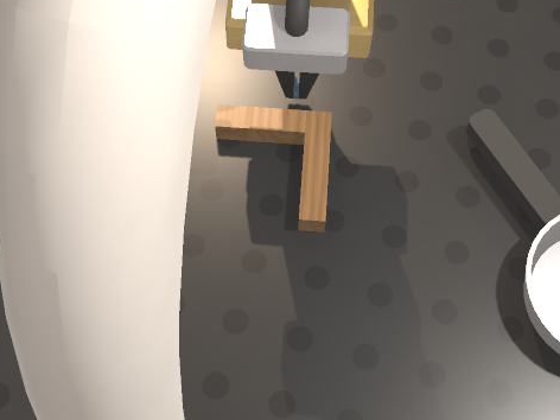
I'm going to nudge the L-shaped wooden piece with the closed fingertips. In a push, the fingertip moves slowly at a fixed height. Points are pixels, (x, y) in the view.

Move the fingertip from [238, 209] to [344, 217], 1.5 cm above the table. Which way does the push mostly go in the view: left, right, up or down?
right

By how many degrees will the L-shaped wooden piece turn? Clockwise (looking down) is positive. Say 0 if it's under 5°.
-30
